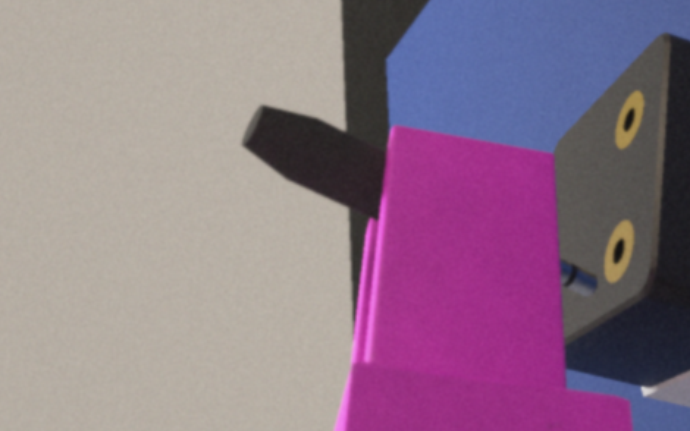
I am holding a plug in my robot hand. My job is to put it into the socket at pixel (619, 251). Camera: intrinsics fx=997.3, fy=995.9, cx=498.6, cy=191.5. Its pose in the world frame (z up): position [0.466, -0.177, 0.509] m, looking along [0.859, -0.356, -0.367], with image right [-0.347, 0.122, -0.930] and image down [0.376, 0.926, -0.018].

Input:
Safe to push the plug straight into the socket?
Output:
No. Tilt the plug's rear end 10° down in the image and 9° away from the camera, pivoting on its leading end. Shift the plug 6 mm up in the image and 8 mm away from the camera. Then push it straight in.
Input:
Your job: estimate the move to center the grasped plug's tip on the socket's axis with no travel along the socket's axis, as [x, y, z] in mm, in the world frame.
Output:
[4.7, -8.7, -2.4]
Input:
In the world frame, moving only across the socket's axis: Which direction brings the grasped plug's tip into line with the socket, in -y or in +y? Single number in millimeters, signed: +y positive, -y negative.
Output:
-9
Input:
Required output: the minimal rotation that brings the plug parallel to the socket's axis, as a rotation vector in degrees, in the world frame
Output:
[-5, 11, 3]
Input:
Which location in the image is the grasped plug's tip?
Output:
(592, 286)
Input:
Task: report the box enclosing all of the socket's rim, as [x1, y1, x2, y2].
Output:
[612, 238, 625, 264]
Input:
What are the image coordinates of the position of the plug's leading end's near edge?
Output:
(596, 288)
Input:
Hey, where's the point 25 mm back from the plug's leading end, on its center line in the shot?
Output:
(450, 218)
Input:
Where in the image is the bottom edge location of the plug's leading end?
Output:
(589, 294)
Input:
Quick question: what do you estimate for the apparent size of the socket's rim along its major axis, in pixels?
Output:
27
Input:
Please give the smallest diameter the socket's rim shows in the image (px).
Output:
10
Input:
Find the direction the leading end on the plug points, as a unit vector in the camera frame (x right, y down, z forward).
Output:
[0.82, 0.41, 0.39]
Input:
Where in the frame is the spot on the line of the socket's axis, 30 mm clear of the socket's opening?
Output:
(438, 202)
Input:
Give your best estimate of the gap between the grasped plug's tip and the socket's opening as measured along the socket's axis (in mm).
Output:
6
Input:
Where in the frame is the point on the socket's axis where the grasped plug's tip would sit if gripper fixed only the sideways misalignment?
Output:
(584, 242)
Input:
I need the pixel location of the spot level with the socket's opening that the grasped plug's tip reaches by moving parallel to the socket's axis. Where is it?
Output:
(628, 296)
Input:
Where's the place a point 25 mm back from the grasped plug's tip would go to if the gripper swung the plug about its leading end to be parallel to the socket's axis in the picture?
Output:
(432, 244)
